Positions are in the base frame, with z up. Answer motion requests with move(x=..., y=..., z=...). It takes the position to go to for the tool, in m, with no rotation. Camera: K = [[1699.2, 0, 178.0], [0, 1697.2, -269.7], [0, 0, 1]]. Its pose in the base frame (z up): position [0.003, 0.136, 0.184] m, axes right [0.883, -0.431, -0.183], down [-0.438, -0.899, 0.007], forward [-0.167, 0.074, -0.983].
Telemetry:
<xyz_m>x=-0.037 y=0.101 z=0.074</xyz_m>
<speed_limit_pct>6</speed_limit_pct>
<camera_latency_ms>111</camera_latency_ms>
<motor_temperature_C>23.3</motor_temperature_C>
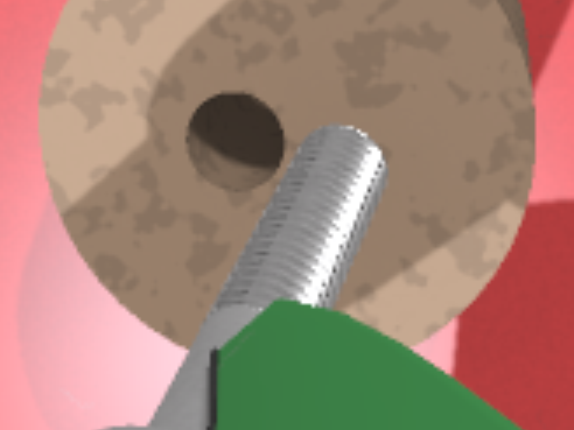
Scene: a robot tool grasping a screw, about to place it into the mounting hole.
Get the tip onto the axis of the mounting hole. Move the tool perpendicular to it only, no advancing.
move(x=-0.046, y=0.106, z=0.074)

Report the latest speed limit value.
6%

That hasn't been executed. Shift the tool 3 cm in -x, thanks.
move(x=-0.067, y=0.101, z=0.074)
